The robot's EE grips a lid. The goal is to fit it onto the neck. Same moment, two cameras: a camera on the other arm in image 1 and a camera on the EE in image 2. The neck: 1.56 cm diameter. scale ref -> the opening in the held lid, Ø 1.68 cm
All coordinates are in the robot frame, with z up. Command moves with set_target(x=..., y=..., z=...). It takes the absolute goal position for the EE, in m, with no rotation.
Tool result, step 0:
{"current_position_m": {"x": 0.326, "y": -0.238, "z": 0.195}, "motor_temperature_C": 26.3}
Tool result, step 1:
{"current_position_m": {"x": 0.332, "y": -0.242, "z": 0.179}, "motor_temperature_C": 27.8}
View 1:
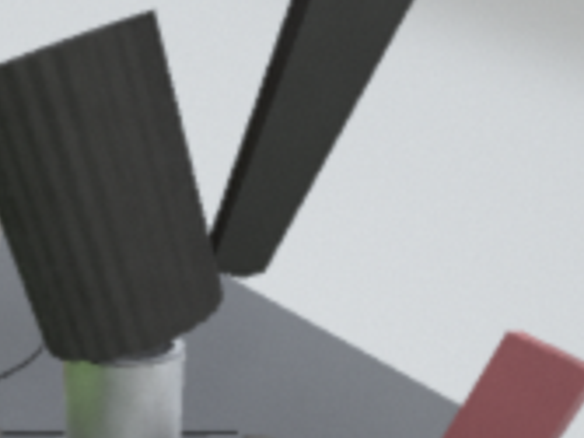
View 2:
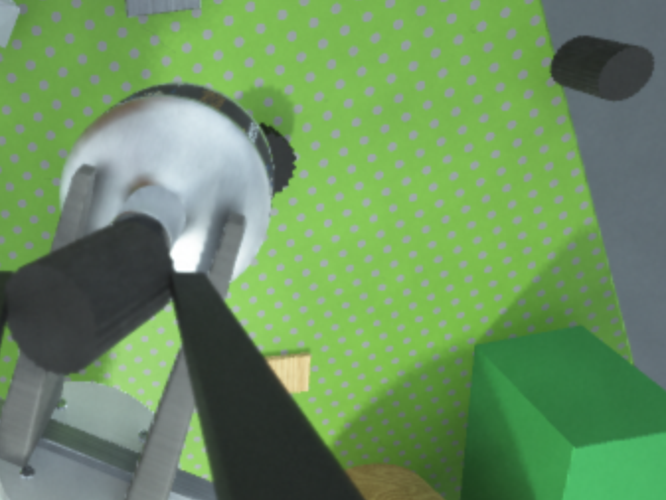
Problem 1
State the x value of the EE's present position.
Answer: 0.332 m
